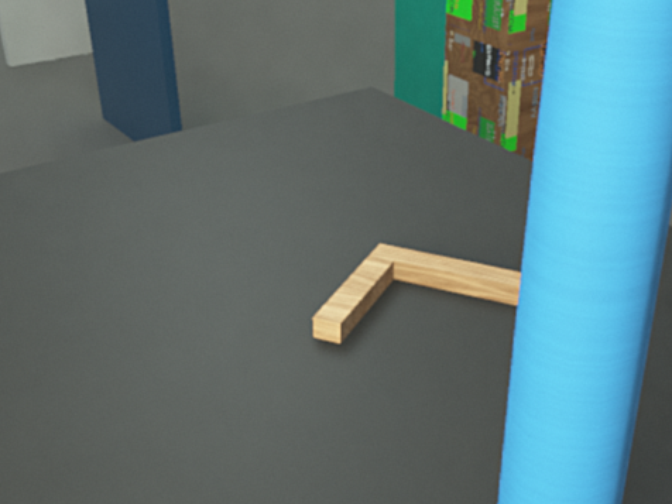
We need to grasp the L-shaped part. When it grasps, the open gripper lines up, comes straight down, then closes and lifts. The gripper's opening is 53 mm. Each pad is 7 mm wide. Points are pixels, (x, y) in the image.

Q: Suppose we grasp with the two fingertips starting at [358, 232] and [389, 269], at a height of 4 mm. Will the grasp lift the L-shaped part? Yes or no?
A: No
